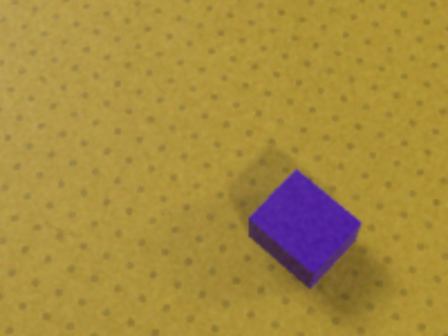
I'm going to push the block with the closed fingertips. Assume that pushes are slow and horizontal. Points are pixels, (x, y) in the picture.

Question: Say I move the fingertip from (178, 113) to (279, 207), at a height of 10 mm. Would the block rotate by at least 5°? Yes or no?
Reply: No
